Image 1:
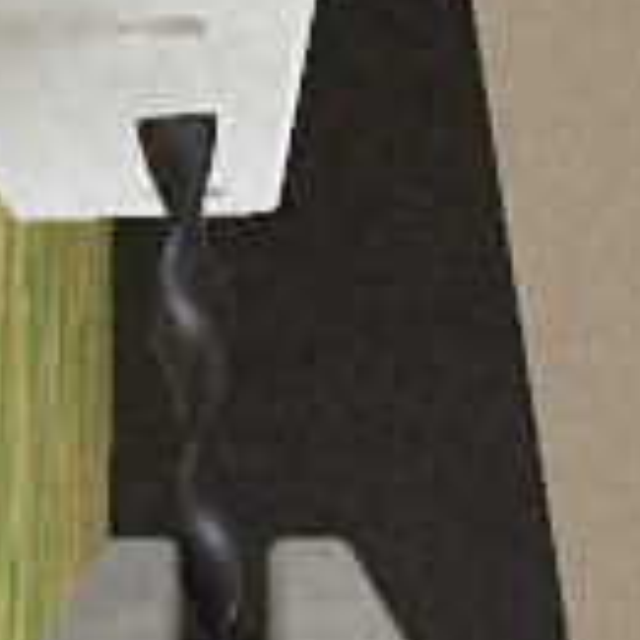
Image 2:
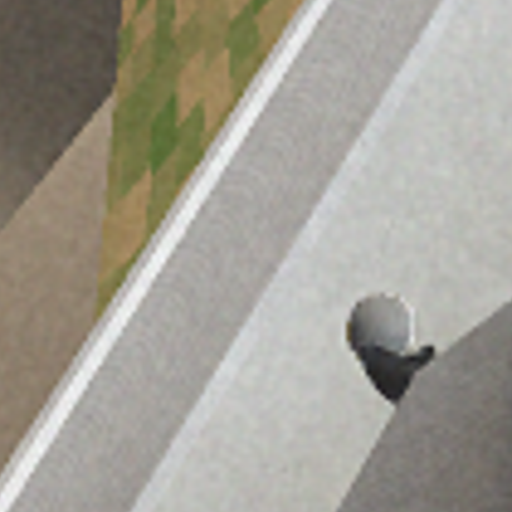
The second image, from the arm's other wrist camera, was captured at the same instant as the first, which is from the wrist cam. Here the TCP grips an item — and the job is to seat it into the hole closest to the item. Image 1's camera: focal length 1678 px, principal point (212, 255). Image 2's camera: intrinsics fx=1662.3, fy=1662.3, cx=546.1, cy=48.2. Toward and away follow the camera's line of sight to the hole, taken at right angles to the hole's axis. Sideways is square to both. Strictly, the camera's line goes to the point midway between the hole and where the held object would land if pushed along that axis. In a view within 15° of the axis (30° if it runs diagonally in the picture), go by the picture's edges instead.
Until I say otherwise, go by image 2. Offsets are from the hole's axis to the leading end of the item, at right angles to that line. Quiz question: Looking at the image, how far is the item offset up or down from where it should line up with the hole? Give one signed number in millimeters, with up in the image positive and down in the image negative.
-3.2 mm
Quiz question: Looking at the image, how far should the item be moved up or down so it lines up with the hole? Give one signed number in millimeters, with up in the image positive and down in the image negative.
+3.2 mm
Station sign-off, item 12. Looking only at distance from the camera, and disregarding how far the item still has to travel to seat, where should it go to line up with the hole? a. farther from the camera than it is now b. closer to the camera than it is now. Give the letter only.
a
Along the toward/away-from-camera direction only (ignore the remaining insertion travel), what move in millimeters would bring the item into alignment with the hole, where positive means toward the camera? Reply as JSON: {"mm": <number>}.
{"mm": -1.8}
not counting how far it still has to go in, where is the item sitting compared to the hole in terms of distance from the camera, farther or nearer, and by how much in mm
nearer, 1.8 mm
